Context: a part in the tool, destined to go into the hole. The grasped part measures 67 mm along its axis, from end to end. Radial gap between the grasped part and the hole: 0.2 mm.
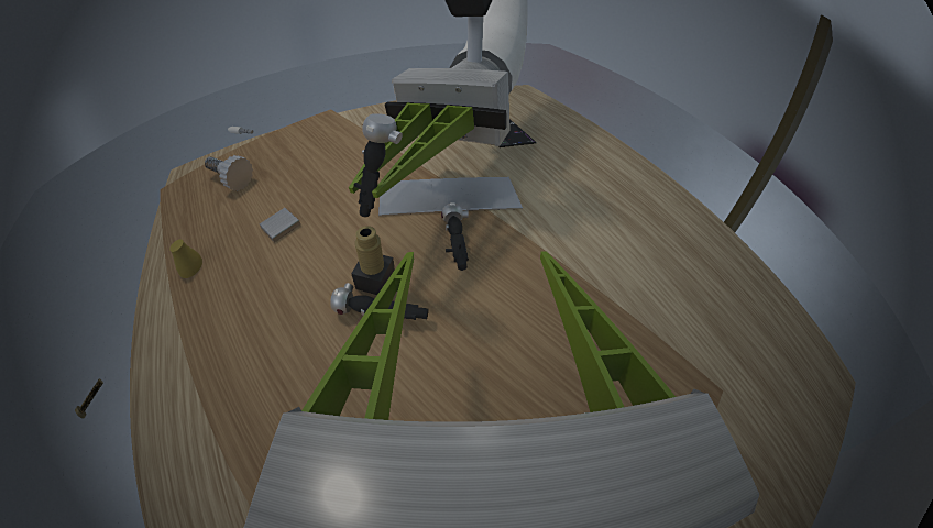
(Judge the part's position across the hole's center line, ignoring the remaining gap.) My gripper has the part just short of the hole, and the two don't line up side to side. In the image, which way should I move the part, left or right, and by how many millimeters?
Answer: Left, 1.5 mm
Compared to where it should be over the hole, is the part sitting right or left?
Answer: right
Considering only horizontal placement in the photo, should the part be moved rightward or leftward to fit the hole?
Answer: It should be moved leftward.
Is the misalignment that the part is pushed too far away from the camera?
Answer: Yes
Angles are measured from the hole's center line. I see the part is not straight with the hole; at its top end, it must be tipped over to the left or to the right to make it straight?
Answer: It must be tipped to the left.
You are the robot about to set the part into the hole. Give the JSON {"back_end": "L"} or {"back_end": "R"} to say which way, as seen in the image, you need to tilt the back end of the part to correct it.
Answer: {"back_end": "L"}
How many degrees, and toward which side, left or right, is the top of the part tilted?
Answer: 14 degrees, right
